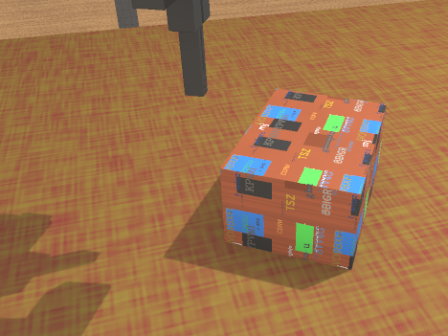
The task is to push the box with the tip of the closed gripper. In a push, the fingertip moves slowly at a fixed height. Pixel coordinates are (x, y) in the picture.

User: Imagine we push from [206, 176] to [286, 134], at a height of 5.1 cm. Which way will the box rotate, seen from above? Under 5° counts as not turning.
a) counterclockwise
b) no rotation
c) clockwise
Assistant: c
